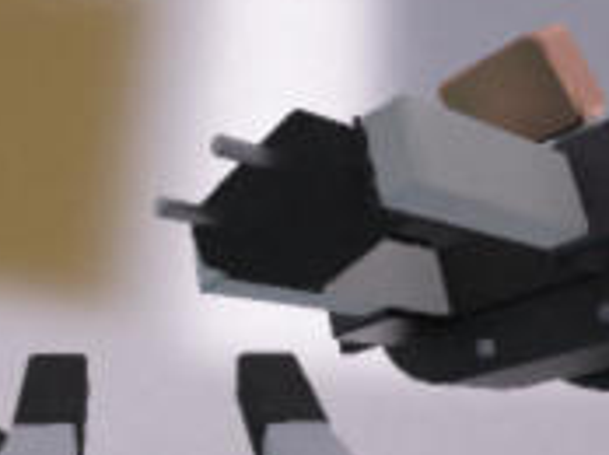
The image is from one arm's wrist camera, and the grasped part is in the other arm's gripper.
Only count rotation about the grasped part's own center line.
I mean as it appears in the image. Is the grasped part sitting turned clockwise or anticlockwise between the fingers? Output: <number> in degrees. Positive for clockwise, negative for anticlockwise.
-15

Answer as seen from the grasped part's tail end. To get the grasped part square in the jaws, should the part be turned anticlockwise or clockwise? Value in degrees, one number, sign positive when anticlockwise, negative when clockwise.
15

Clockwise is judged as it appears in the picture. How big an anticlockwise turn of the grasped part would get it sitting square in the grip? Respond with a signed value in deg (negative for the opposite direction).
-15

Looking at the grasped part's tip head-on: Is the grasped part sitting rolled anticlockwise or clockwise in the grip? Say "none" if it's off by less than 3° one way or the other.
anticlockwise
